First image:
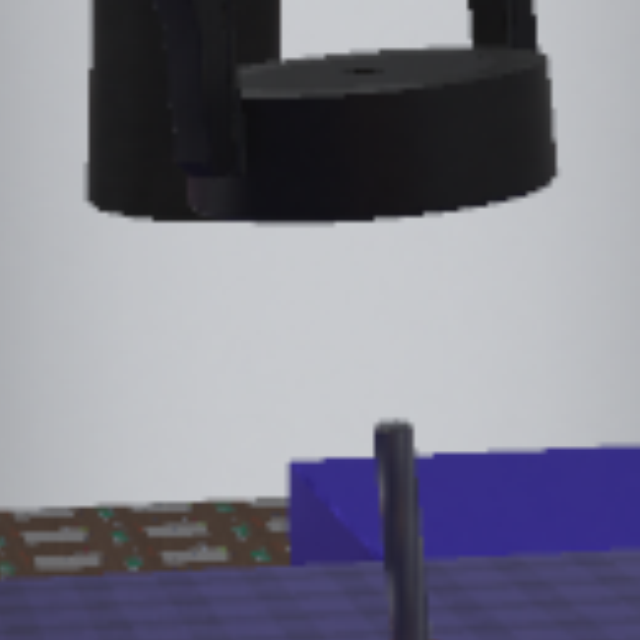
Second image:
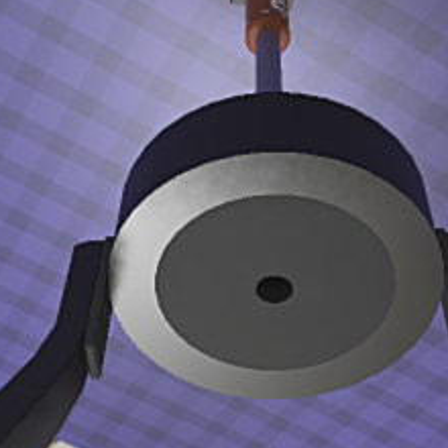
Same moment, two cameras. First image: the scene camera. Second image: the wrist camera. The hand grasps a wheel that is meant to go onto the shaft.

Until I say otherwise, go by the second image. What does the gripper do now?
It's lined up and straight, so slide it straight on.
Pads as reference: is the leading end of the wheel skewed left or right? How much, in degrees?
0 degrees
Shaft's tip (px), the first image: (392, 423)
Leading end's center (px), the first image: (372, 192)
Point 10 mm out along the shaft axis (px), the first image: (386, 345)
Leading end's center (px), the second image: (272, 220)
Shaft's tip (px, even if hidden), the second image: (269, 116)
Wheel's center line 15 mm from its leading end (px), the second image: (274, 287)
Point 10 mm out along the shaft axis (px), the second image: (270, 147)
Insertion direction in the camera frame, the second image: [0.04, -0.61, 0.79]
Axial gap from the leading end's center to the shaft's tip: 30 mm
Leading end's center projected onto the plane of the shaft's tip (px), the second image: (269, 116)
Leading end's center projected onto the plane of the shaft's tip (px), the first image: (392, 423)
